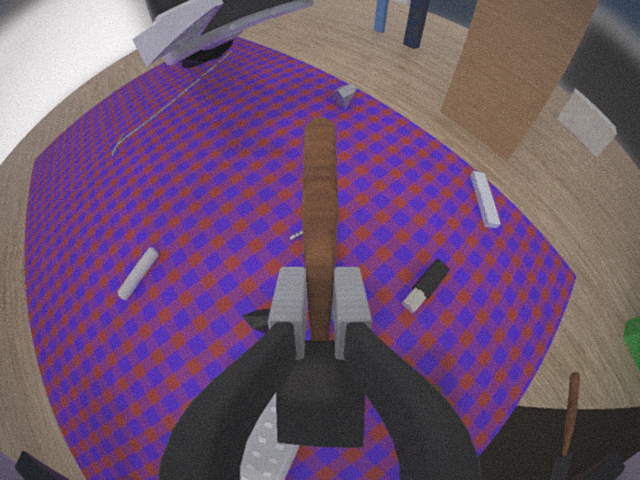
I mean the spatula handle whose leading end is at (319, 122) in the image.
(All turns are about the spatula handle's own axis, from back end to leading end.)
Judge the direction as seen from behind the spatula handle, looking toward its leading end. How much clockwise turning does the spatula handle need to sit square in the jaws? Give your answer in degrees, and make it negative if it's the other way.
7.5
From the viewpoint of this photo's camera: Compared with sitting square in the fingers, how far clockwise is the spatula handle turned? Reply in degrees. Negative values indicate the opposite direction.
-7.5
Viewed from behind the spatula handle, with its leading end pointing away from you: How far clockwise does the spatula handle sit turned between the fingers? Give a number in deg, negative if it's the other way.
-7.5
